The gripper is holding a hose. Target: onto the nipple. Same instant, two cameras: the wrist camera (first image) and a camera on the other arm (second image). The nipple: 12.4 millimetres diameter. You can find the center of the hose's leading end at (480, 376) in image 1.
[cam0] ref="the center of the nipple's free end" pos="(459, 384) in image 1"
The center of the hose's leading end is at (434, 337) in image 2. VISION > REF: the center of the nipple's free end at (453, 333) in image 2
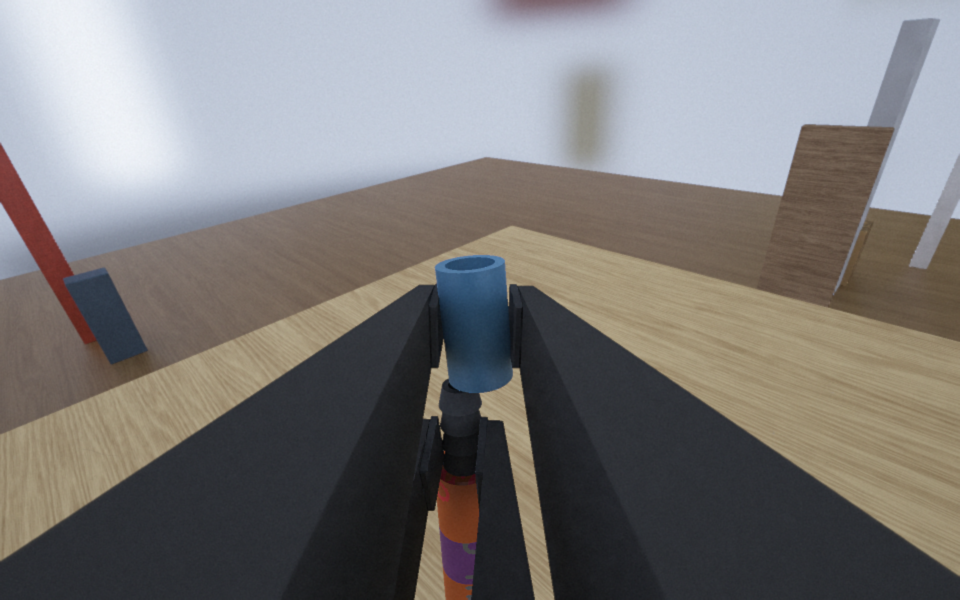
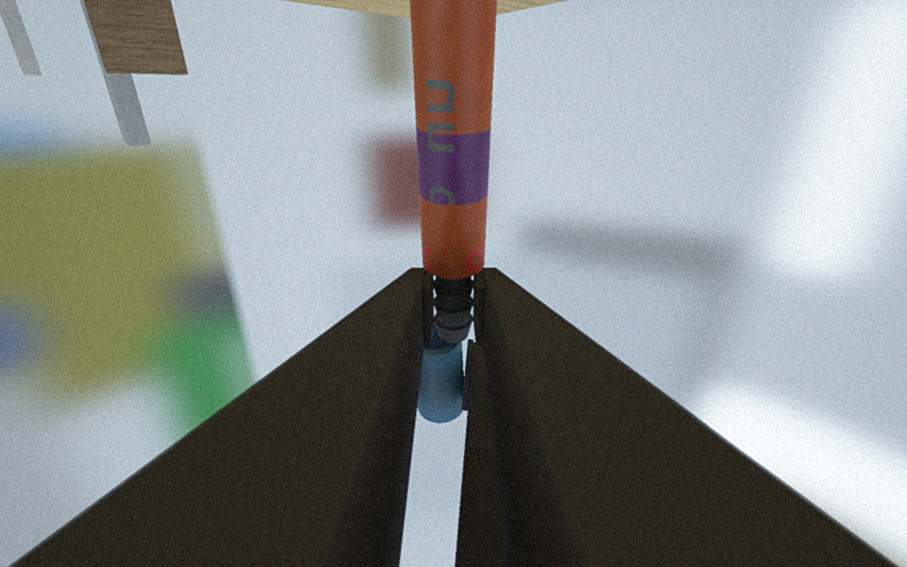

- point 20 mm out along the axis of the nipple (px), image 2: (453, 377)
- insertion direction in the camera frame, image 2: [0.00, -0.83, -0.55]
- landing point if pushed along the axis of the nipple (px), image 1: (481, 383)

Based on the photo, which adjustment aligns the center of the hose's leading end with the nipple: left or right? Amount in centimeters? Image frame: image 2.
right, 0.61 cm

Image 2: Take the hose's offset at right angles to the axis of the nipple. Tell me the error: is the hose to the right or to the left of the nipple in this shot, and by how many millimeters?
To the left, 6.1 millimeters
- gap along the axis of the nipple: 0.21 cm
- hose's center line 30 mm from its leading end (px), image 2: (440, 399)
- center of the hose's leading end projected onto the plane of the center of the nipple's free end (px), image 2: (434, 332)
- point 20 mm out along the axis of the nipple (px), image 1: (455, 317)
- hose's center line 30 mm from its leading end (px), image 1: (470, 272)

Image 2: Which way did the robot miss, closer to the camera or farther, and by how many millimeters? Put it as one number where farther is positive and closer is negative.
+0.8 mm

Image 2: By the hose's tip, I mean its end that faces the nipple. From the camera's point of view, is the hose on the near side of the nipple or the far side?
The far side.
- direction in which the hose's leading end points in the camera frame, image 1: [0.09, 0.94, 0.32]

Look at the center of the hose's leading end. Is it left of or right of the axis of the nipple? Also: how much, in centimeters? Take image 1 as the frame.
right, 0.61 cm
